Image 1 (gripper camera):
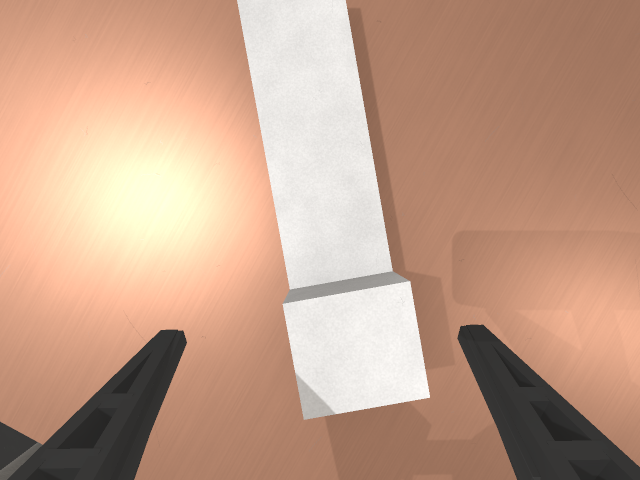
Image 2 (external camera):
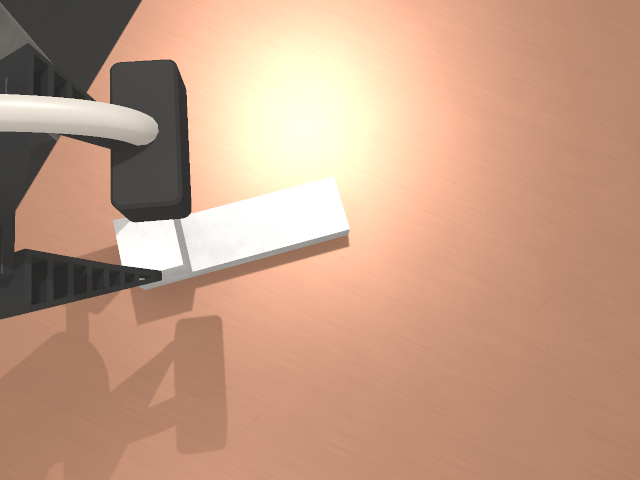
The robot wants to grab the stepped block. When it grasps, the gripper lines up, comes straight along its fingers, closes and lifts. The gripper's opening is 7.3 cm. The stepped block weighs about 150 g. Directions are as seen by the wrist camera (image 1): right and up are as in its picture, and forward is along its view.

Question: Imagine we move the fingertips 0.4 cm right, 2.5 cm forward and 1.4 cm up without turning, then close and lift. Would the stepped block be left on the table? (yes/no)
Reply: yes
